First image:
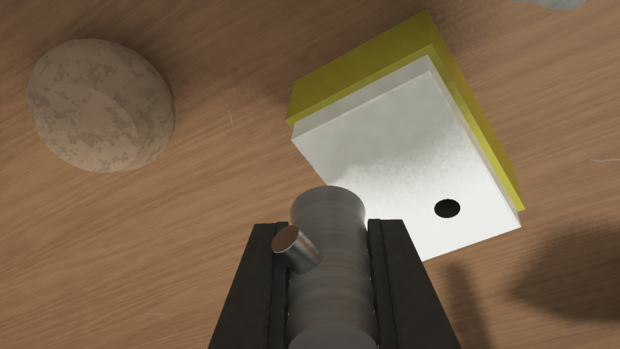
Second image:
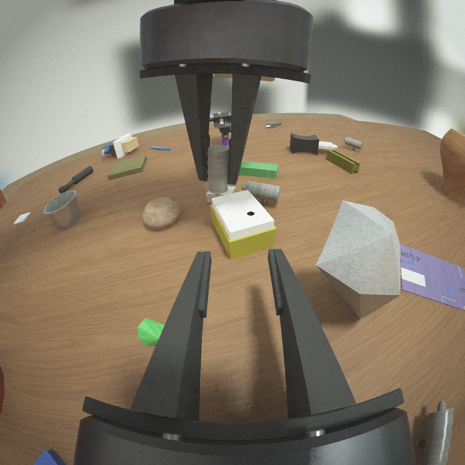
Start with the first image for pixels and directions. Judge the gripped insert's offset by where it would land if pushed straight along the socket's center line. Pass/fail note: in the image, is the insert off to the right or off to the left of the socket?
Off to the left
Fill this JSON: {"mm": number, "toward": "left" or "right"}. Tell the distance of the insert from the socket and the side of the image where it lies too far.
{"mm": 26.3, "toward": "left"}
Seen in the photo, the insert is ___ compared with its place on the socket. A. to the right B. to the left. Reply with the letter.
B
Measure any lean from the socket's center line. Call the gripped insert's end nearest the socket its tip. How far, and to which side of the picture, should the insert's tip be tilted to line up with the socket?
6° to the right
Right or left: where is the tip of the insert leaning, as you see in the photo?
left
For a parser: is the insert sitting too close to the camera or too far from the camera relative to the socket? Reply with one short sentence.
It is too close to the camera.
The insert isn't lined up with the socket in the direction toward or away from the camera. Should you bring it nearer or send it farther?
Farther
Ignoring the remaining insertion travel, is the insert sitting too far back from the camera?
No.
